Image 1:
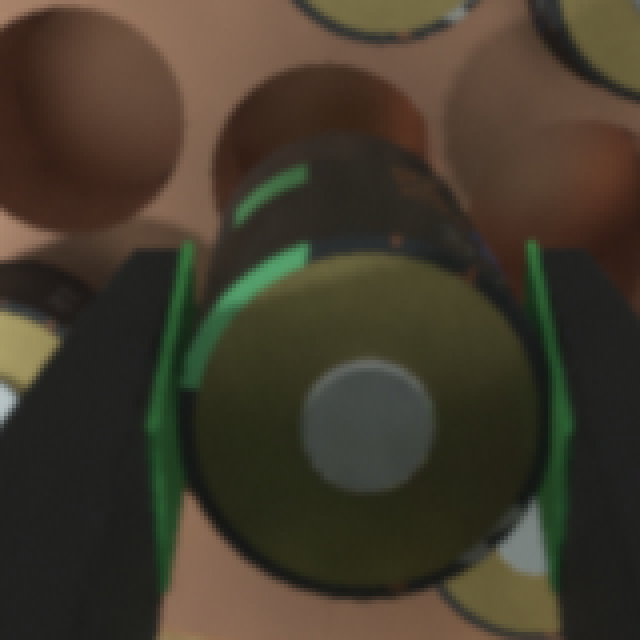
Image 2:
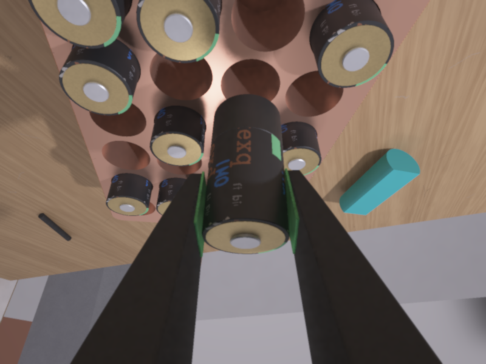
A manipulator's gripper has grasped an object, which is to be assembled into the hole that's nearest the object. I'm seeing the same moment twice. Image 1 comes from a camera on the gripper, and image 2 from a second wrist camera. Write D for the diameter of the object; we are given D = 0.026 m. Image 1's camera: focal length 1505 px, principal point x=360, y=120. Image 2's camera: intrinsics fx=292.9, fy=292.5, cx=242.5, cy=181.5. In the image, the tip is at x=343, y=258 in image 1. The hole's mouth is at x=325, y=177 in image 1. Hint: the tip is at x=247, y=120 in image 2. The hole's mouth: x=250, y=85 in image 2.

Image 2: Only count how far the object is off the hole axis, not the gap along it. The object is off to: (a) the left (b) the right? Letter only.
a
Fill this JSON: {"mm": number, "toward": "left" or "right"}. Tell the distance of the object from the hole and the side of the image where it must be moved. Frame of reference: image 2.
{"mm": 2.1, "toward": "right"}
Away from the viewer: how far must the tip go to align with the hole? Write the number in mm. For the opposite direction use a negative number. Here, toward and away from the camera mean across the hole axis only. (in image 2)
4.0
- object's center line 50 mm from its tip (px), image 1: x=367, y=422
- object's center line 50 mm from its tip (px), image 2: x=245, y=239
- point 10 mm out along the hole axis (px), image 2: x=251, y=100
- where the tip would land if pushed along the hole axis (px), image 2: x=245, y=78
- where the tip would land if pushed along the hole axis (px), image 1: x=344, y=210
